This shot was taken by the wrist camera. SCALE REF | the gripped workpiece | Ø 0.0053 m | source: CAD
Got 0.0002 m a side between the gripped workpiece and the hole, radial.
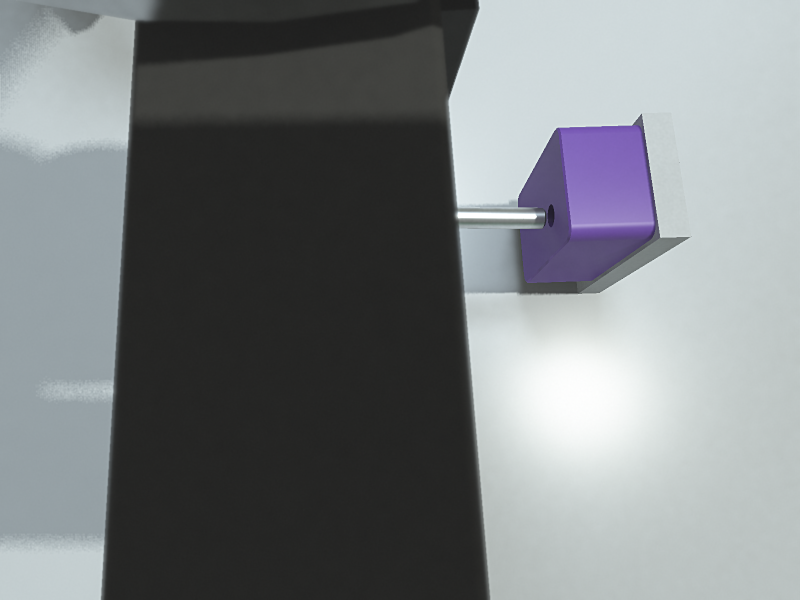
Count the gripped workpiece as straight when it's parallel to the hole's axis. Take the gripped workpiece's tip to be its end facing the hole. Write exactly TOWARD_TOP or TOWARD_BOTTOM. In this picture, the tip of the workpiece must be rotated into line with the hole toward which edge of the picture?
TOWARD_TOP
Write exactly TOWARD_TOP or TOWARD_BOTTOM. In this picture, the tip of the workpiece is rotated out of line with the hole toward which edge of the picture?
TOWARD_BOTTOM
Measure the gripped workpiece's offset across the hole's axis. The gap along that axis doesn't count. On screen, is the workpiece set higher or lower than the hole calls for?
lower
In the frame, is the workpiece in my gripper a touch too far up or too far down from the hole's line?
down
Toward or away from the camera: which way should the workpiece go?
Toward the camera
